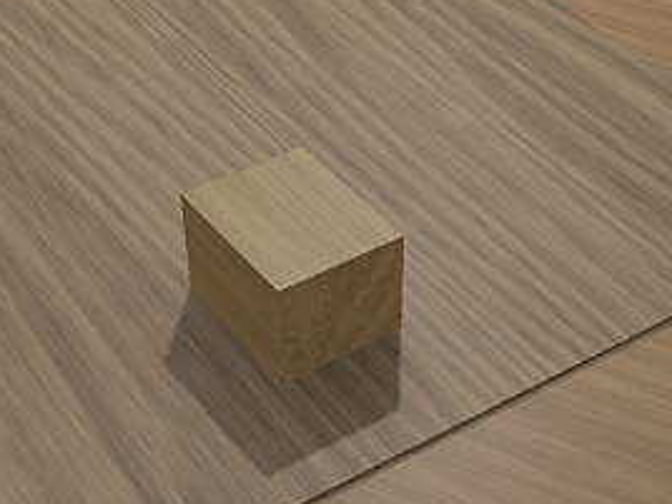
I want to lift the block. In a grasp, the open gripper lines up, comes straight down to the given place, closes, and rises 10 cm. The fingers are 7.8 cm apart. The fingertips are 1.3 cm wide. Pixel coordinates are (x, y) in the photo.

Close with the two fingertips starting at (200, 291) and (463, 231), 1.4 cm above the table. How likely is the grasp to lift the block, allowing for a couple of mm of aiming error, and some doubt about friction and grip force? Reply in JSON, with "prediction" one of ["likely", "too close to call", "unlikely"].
{"prediction": "likely"}
